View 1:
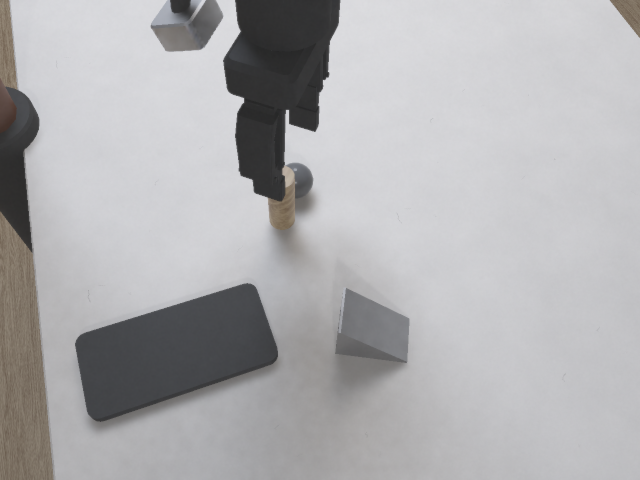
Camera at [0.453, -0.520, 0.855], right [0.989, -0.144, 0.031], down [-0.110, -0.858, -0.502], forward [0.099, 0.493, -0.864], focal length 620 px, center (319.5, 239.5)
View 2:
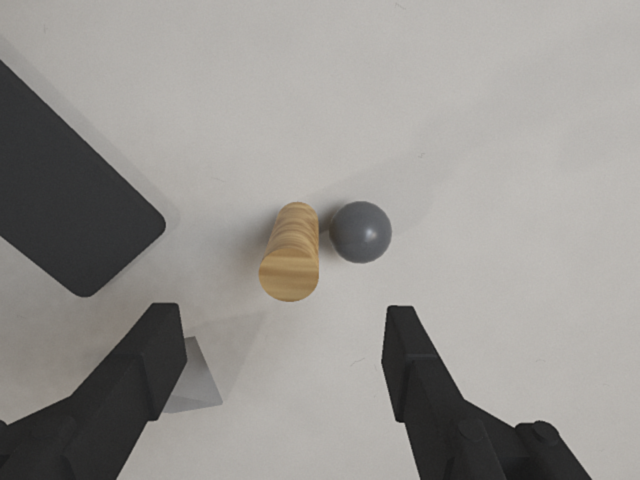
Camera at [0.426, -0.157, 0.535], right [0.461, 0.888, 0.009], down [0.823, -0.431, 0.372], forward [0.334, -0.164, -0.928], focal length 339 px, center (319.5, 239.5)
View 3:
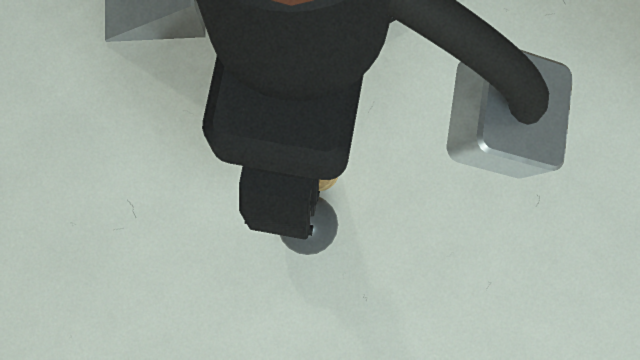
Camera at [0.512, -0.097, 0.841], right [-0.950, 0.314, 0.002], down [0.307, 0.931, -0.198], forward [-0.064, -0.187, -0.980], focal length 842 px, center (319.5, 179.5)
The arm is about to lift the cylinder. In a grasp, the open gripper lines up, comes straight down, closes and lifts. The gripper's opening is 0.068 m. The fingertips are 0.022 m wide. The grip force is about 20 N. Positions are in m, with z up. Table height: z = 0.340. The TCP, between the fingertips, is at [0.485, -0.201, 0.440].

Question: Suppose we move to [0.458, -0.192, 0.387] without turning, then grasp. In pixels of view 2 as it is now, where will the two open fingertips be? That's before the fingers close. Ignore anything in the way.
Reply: [206, 208] and [356, 210]

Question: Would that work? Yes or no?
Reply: No

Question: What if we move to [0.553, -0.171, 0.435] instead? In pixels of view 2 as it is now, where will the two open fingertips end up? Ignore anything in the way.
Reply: [347, 420] and [514, 422]

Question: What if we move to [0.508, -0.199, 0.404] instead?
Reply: [243, 319] and [391, 321]
